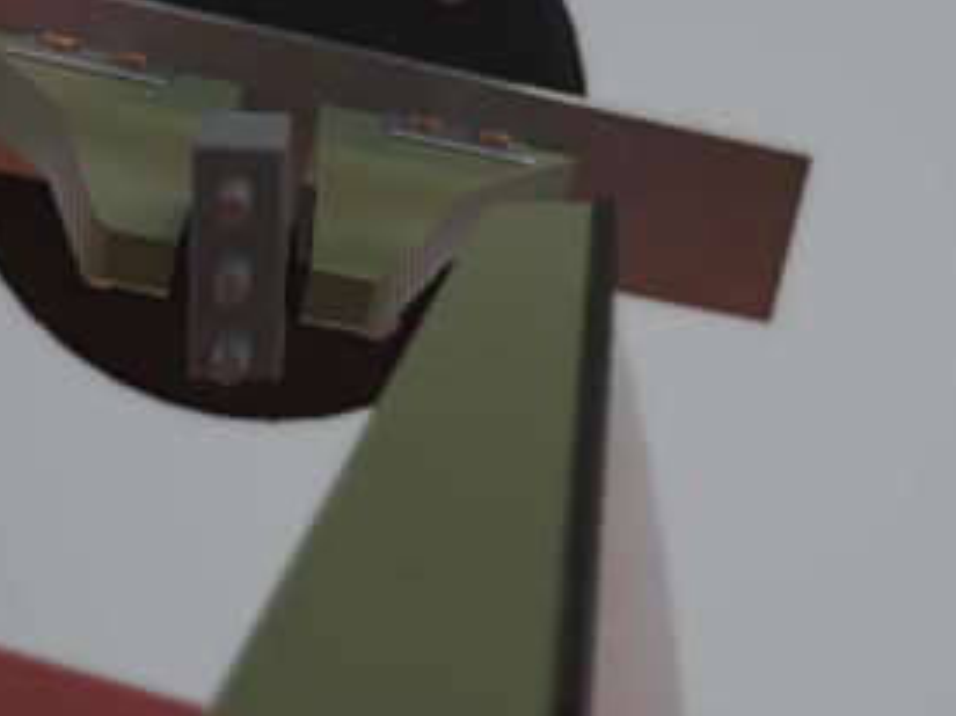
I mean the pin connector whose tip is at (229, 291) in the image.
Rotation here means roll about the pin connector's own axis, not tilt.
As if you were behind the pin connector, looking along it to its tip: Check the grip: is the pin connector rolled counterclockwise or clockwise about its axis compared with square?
Clockwise

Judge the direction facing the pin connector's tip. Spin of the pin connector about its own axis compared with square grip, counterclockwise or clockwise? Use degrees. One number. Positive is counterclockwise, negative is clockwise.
+10

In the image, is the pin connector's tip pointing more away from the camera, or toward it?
Toward

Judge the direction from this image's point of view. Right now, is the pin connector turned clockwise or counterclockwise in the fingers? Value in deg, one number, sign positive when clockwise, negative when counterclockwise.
-10

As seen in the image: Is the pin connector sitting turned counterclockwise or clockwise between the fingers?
Counterclockwise
